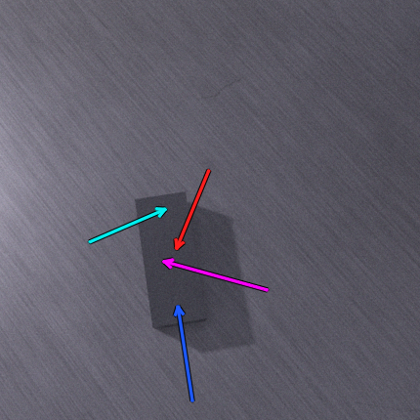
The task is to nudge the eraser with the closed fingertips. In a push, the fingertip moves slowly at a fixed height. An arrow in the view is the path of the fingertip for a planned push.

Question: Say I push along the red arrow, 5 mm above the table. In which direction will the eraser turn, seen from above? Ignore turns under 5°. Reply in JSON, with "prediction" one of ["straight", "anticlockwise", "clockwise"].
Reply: {"prediction": "anticlockwise"}
